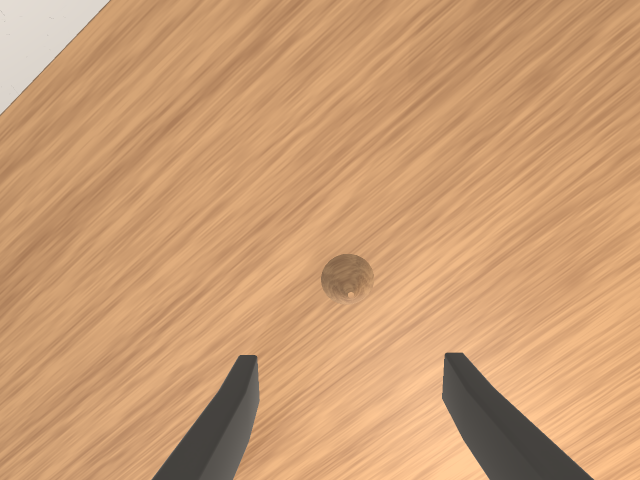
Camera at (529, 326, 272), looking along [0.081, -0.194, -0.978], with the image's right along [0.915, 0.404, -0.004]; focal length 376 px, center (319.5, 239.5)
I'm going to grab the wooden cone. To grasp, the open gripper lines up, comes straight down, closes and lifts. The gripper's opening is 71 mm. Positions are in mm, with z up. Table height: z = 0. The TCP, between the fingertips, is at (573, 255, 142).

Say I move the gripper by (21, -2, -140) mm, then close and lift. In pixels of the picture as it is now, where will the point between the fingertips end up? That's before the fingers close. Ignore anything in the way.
(360, 284)

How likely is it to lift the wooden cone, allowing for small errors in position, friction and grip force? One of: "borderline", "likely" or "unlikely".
borderline

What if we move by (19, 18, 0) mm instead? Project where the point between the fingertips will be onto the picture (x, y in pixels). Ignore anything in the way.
(416, 357)

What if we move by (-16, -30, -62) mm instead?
(293, 347)
